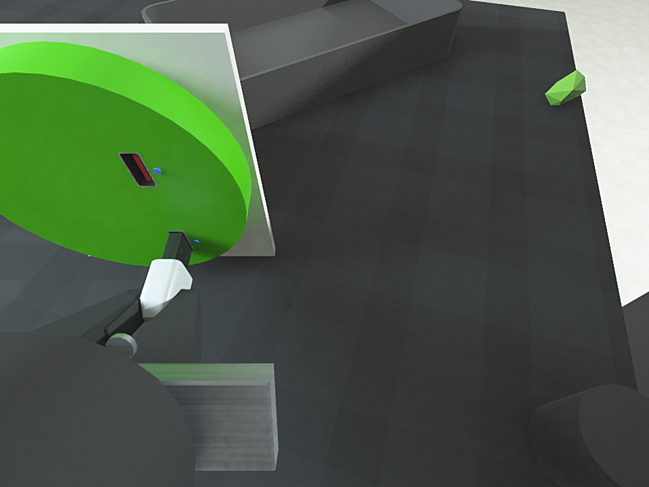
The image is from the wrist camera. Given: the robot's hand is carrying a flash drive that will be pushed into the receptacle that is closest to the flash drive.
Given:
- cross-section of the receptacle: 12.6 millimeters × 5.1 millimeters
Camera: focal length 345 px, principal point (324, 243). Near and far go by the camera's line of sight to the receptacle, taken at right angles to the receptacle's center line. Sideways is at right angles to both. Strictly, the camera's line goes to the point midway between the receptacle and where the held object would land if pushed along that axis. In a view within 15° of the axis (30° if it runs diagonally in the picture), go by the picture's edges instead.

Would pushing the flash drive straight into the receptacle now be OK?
Yes. It's lined up and straight, so slide it straight in.
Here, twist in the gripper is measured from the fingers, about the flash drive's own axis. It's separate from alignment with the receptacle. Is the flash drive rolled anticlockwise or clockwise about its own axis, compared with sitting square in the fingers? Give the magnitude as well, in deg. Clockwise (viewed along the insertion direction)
0°
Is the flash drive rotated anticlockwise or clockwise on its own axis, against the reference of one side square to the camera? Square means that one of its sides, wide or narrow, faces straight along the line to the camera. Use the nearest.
Anticlockwise
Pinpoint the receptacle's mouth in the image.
(181, 241)
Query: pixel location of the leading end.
(181, 241)
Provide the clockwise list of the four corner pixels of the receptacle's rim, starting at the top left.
(168, 231), (182, 231), (193, 250), (180, 250)
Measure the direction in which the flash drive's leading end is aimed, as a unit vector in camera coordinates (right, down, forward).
[0.00, -0.83, 0.56]
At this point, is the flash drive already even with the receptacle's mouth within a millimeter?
Yes
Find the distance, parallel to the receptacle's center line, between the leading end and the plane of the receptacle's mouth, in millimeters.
0 mm
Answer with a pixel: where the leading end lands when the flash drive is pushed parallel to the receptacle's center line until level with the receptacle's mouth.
(181, 241)
